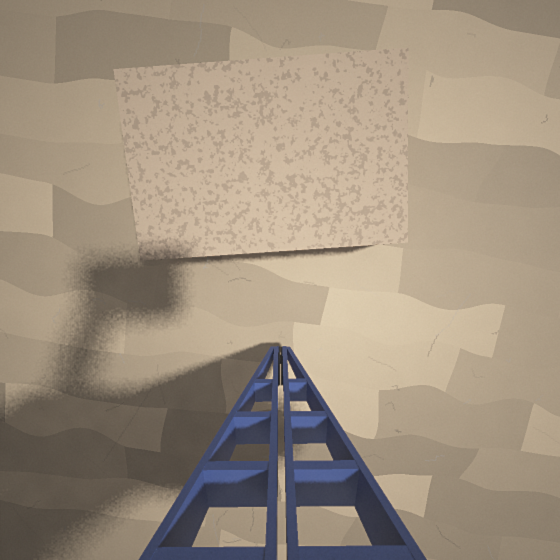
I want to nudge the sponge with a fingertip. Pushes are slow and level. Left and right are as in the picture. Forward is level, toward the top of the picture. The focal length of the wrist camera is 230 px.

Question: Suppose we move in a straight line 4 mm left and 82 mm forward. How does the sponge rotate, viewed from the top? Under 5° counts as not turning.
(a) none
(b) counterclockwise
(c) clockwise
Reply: a
